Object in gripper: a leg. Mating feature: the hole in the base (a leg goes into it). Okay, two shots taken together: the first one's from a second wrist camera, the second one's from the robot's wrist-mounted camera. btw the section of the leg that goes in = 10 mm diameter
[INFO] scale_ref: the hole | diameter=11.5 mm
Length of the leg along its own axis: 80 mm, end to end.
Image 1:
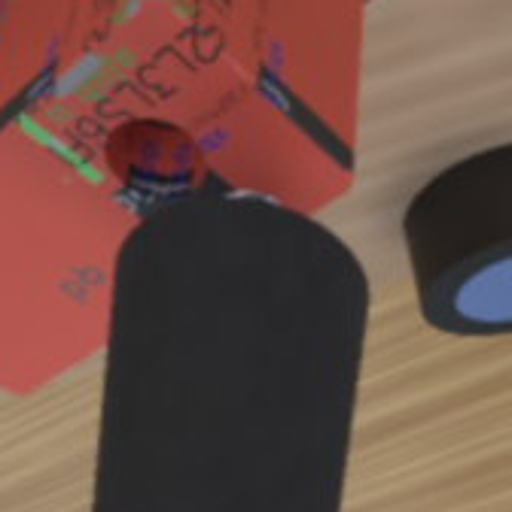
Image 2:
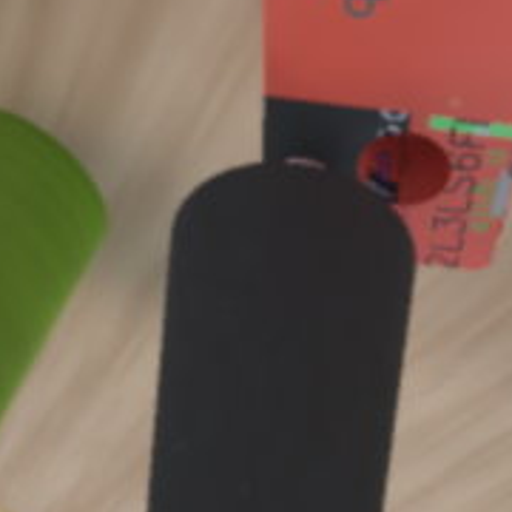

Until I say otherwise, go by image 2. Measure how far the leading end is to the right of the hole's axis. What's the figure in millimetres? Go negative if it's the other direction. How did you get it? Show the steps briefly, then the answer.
Leading end at (302, 188), hole at (404, 170)
Gap along the axis ≈ 1.6 mm
Pushed straight in, it lands at (303, 178)
Its miss has a component of 100.4 px to the left
Scale that way ≈ 8.11 px/mm
Offset = 100.4 / 8.11 = 12.4 mm
=> -12.4
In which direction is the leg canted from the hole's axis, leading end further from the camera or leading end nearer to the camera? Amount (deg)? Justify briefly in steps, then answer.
If it were straight, the leg would be seen about 44° from end-on
It's seen about 44° from end-on
Its tail end leans 44 - 44 = 0°
=> 0 degrees
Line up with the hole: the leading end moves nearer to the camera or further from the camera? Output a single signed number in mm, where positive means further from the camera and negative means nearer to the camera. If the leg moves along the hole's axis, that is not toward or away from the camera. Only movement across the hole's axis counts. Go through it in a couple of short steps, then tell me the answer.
Image 2: leading end at (302, 188), hole at (404, 170)
Image 1: leading end at (251, 220), hole at (155, 159)
Let g be the gap along the axis, d the offset away from image 2's camera, and s the offset to the right in image 2
s ≈ -12.4 mm
In image 2 it looks 2.8 mm out along the axis: 0.67 g + 0.74 d + 0.05 s = 2.8
In image 1 it looks 4.0 mm out along the axis: 0.68 g - 0.62 d - 0.39 s = 4.0
Solving: g = 1.6 mm, d = 3.1 mm
=> -3.1
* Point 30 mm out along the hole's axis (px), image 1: (118, 367)
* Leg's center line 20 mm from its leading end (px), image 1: (235, 352)
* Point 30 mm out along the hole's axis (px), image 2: (394, 365)
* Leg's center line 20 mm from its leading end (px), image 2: (288, 313)
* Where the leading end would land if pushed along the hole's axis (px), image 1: (252, 210)
